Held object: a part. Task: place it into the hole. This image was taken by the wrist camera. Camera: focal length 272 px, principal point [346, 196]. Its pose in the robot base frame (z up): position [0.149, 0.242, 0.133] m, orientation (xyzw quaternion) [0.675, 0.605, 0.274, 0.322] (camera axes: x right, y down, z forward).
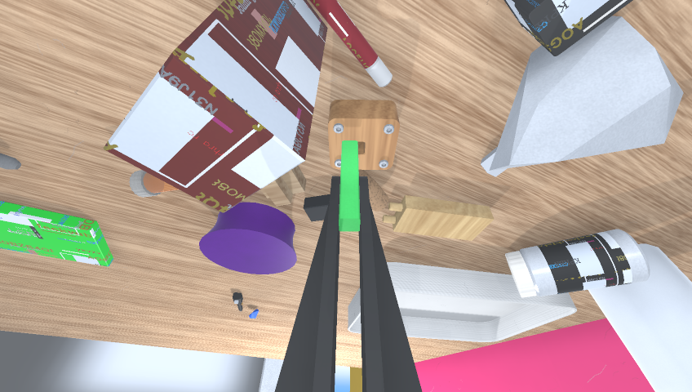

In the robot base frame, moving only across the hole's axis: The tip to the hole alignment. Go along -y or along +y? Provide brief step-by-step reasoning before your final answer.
Move right ≈ 3.8 mm, along [0.10, 1.00, 0.00]
Move to the far side ≈ 5.6 mm, along [1.00, -0.10, 0.00]
y: 3.8 × 1.0 + 5.6 × -0.1 = 3.2 mm
Answer: +y
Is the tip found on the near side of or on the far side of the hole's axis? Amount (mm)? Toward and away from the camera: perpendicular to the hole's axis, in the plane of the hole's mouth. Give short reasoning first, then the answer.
Tip at [349, 147], hole at [357, 148]
Gap along the axis ≈ 5.6 mm
Pushed straight in, it lands at [349, 140]
Its miss has a component of 8.2 px to the near side
Scale that way ≈ 1.46 px/mm
Offset = 8.2 / 1.46 = 5.6 mm
Answer: 5.6 mm to the near side
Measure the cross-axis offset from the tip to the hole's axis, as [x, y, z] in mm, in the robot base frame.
[6.0, 3.3, 0.0]
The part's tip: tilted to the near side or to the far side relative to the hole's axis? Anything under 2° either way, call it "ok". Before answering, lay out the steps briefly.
If it were straight, the part would be seen about 40° from end-on
It's seen about 36° from end-on
Its back end leans 40 - 36 = 4° to the near side, so its tip points to the far side
Answer: Far side
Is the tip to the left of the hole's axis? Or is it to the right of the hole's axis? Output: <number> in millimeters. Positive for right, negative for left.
-3.8
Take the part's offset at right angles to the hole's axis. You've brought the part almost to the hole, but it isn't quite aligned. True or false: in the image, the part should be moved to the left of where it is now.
False
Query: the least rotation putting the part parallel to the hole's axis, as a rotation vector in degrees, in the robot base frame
[1, 4, 0]
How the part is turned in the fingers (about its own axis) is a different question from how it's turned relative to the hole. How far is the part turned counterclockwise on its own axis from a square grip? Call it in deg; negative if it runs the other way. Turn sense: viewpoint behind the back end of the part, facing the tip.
0
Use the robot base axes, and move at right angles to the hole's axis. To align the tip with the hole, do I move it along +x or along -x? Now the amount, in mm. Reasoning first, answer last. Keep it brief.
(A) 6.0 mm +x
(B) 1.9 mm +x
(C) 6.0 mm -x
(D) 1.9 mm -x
Move right ≈ 3.8 mm, along [0.10, 1.00, 0.00]
Move to the far side ≈ 5.6 mm, along [1.00, -0.10, 0.00]
x: 3.8 × 0.1 + 5.6 × 1.0 = 6.0 mm
Answer: A
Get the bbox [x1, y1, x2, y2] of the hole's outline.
[348, 142, 365, 154]
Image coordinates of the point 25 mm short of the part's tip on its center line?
[349, 180]
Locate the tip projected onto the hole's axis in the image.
[357, 155]
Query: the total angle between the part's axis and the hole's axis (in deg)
4
